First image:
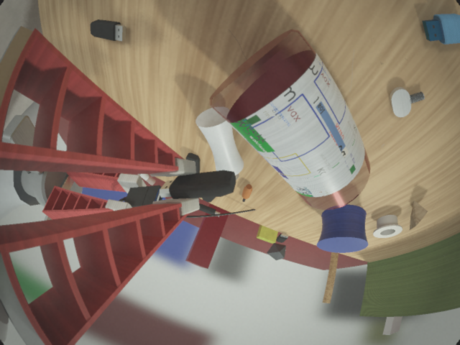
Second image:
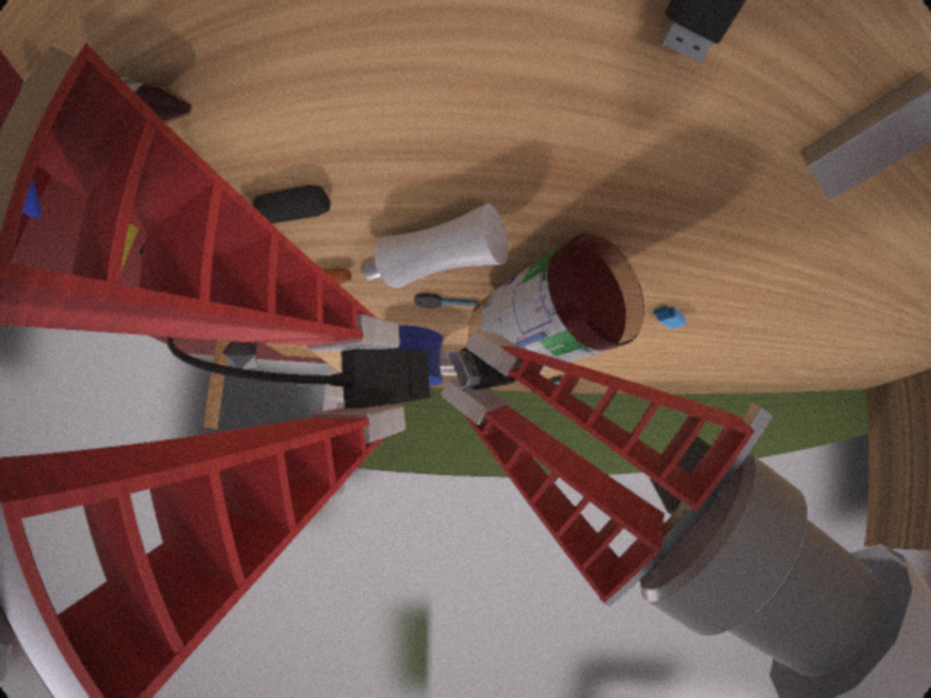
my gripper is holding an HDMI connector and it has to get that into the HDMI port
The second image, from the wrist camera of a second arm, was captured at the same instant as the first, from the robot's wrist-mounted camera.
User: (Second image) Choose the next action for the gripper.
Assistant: Roll the HDMI connector 21.8° counterclockwise, as seen from its rear end. Shift the HDMI connector 1 mm toward the bottom of the picture and 10 mm to the far side. Then guide it straight in.
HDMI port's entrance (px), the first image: (159, 197)
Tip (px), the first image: (164, 187)
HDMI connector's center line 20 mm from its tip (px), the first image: (191, 185)
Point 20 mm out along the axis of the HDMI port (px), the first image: (183, 196)
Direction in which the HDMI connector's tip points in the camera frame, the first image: [-0.96, 0.11, 0.27]
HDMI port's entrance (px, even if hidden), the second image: (420, 374)
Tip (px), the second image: (459, 368)
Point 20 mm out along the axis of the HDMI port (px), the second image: (451, 372)
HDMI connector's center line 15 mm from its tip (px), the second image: (479, 367)
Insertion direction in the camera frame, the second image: [-0.53, -0.02, -0.85]
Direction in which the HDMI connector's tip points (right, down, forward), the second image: [-0.53, -0.02, -0.85]
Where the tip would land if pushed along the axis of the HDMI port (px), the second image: (441, 369)
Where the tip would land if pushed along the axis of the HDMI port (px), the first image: (152, 188)
